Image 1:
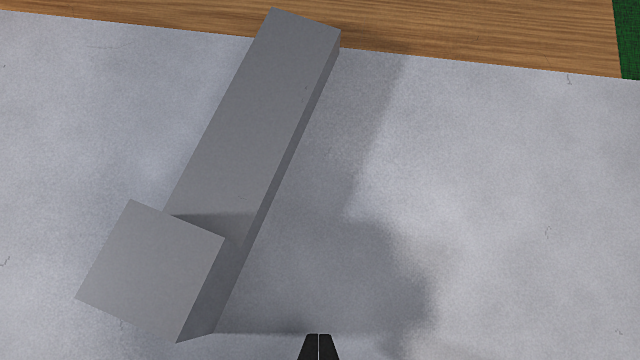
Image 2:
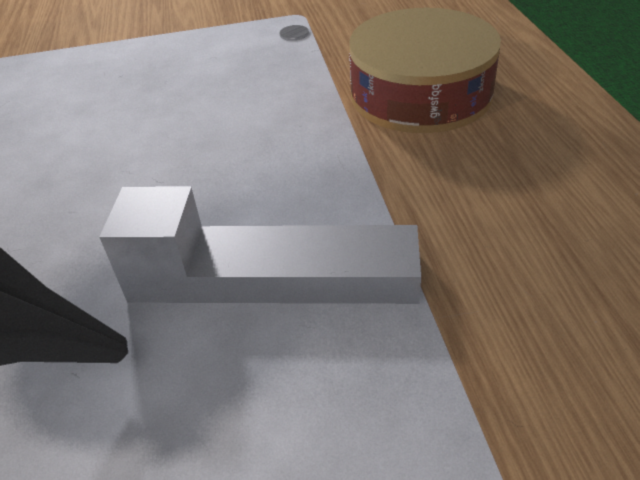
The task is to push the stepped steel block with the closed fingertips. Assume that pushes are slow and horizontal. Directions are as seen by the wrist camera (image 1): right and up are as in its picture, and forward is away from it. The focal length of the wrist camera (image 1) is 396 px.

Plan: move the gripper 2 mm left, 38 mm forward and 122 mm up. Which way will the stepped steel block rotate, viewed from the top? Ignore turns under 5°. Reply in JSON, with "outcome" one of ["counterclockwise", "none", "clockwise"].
{"outcome": "counterclockwise"}

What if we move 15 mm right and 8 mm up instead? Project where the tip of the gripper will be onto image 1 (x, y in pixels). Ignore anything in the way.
[363, 314]

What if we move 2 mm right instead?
[326, 339]

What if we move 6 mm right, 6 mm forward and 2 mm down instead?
[335, 338]
